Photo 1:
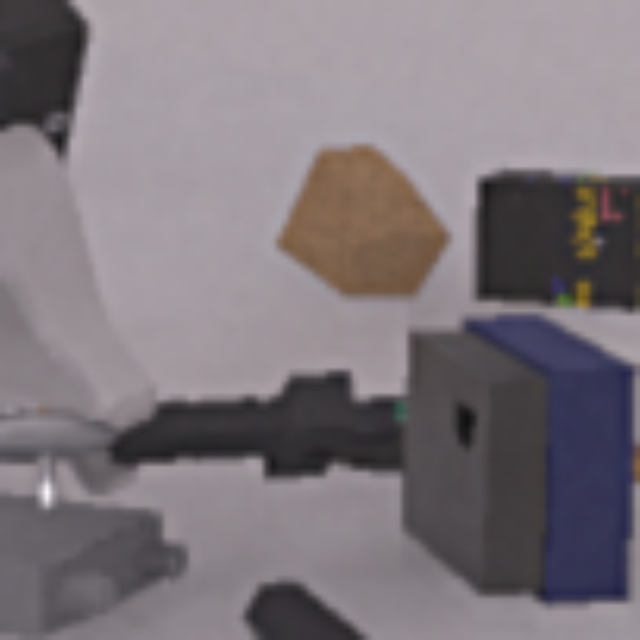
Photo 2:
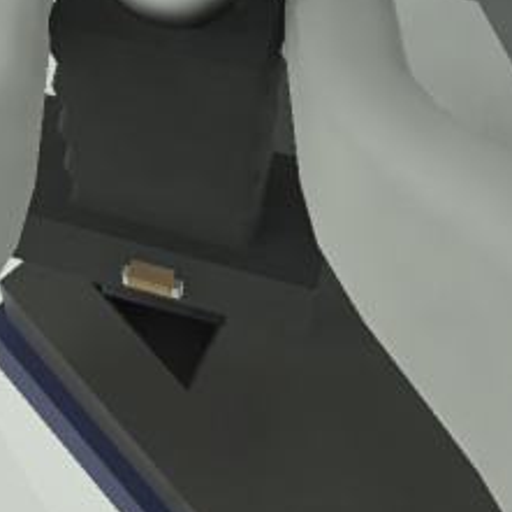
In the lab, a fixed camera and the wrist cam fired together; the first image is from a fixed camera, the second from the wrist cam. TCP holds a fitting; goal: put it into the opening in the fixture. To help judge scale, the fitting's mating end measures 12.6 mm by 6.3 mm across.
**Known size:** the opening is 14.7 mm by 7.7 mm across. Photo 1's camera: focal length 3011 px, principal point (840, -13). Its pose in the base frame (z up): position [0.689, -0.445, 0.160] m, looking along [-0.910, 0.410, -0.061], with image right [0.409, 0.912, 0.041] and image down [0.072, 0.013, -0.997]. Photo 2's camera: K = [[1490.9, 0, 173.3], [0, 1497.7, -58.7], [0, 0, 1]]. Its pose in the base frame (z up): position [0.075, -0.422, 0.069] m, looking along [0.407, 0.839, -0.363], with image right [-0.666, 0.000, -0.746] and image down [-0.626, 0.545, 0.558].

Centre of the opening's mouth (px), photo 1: (464, 426)
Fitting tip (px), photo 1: (392, 422)
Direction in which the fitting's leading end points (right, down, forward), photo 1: [0.91, 0.02, 0.41]
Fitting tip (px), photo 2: (172, 281)
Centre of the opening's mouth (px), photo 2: (168, 309)
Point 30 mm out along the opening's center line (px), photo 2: (167, 198)
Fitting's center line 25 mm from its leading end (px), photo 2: (170, 178)
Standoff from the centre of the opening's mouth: 14.3 mm
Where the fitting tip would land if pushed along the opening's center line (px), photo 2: (172, 328)
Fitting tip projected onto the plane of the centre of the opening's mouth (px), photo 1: (462, 419)
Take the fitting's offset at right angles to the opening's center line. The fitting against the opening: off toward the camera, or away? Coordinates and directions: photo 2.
toward the camera
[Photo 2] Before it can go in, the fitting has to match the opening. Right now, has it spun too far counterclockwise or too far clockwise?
counterclockwise
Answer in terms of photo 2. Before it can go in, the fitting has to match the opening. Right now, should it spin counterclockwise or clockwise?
clockwise
